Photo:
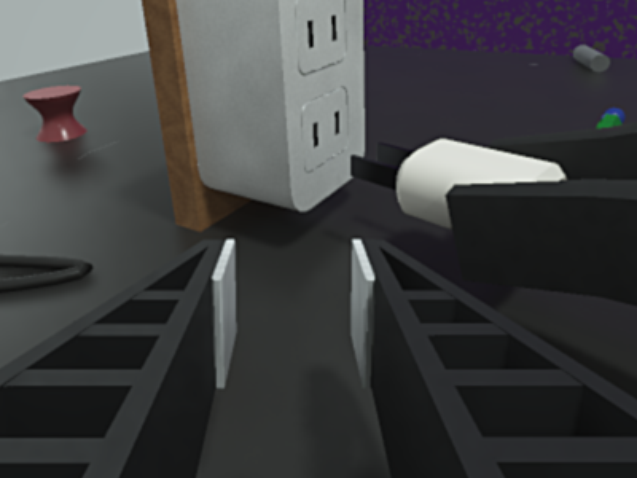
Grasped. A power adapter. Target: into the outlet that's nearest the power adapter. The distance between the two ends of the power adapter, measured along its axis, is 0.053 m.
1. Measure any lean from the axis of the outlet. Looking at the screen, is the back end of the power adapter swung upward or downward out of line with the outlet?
downward
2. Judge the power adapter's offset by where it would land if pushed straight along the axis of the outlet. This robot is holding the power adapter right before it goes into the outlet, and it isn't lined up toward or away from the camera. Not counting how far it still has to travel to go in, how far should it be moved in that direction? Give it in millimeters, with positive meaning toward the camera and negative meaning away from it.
+3.4 mm
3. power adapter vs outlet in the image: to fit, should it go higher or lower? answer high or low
high
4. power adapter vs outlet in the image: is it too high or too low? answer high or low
low
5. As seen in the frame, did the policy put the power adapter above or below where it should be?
Below
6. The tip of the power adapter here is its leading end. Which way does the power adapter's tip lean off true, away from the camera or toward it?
Away
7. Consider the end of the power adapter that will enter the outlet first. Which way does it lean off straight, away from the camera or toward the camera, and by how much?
Away from the camera, 10°
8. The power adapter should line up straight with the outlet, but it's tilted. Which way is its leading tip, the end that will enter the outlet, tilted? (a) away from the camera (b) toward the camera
a
